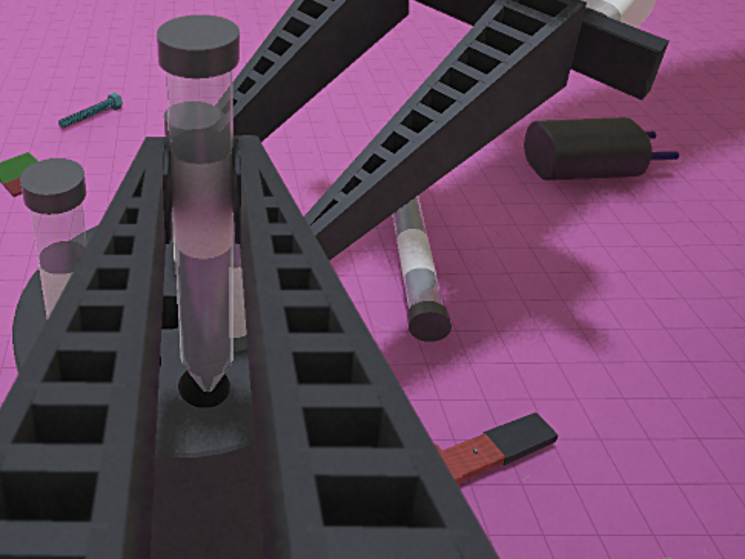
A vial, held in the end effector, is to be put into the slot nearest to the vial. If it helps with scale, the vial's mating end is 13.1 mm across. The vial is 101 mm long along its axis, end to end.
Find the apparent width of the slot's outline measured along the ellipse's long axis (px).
52
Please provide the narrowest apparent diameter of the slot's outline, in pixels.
42
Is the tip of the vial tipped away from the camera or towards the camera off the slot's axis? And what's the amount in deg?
1 degree away
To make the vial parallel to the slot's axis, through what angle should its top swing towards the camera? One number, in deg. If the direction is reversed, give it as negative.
-1
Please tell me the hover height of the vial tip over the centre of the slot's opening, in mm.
2
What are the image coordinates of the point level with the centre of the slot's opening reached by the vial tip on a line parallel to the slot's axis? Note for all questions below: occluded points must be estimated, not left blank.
[207, 390]
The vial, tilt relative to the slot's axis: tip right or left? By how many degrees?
1 degree right
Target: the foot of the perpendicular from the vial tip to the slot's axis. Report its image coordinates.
[204, 381]
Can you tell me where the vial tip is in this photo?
[207, 386]
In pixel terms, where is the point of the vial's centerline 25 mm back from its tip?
[205, 317]
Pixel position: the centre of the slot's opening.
[204, 386]
